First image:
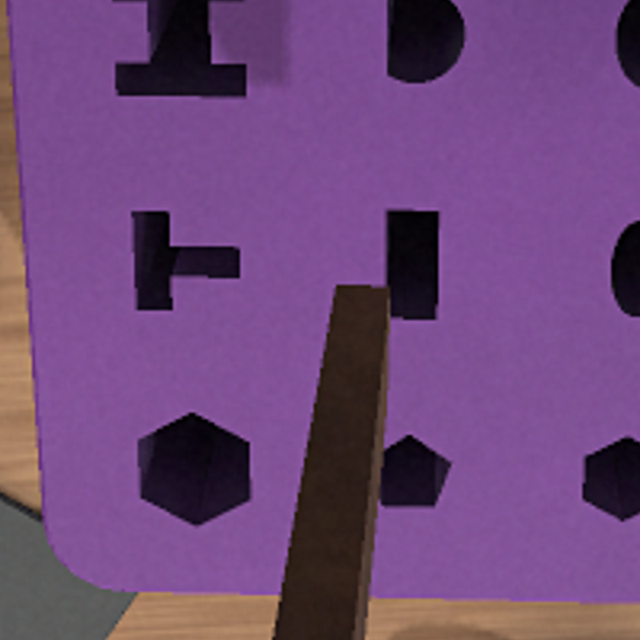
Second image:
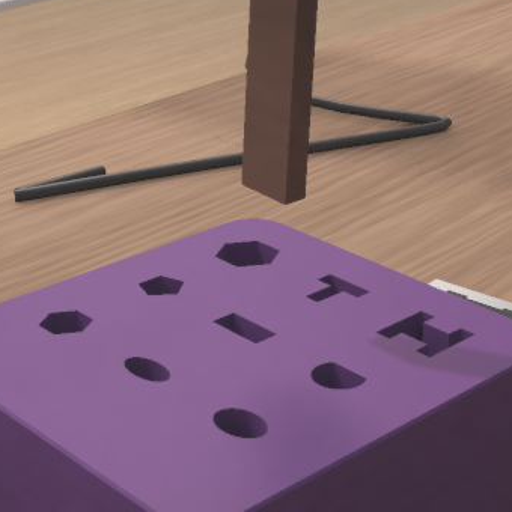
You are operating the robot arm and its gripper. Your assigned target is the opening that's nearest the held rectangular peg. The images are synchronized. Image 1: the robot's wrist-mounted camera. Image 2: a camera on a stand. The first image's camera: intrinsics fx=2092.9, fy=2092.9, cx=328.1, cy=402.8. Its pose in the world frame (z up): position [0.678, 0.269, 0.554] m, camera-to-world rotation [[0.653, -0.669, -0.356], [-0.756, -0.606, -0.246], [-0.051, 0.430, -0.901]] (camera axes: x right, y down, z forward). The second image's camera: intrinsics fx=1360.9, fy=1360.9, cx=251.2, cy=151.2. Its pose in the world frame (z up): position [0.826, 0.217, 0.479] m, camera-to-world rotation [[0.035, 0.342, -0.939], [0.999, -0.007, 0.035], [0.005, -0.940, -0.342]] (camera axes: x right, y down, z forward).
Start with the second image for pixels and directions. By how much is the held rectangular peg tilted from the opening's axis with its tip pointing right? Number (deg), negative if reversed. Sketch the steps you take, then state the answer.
Tip at [273, 191]
20 mm back along its center line: [279, 73]
If it were straight, that would be at [274, 71]
The difference has a component of 5.1 px right
At about 6.43 px/mm, that's 5.1 / 6.43 = 0.8 mm
Its tail end leans asin(0.8 / 20) = 2° that way, so its tip points left
=> -2

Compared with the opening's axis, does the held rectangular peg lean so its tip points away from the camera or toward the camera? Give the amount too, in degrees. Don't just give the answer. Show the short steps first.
If it were straight, the held rectangular peg would be seen about 68° from end-on
It's seen about 67° from end-on
Its tail end leans 68 - 67 = 1° toward the camera, so its tip points away from the camera
=> Away, 1 deg

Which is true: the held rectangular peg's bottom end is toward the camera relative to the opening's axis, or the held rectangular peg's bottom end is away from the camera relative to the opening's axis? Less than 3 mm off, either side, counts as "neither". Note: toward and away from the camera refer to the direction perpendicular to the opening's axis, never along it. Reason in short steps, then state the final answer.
The second image: tip at [273, 191], opening at [244, 327]
The first image: tip at [361, 345], opening at [412, 265]
Let g be the gap along the axis, d the offset away from the second image's camera, and s the offset to the right in the second image
s ≈ 4.5 mm
In the second image it looks 21.8 mm out along the axis: 0.89 g + 0.46 d - 0.01 s = 21.8
In the first image it looks -3.8 mm across the axis (right is positive): -0.67 d - 0.74 s = -3.8
Solving: g = 24.2 mm, d = 0.7 mm
=> neither
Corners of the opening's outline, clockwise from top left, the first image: [386, 209], [439, 210], [437, 319], [385, 318]
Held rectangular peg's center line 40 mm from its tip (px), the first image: [331, 574]
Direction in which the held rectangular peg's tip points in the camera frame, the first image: [0.06, -0.39, 0.92]
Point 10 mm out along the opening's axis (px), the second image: [244, 273]
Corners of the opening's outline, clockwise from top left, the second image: [212, 321], [233, 312], [277, 334], [255, 343]
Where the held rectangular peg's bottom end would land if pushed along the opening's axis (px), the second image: [271, 326]
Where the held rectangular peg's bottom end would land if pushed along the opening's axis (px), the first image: [371, 238]
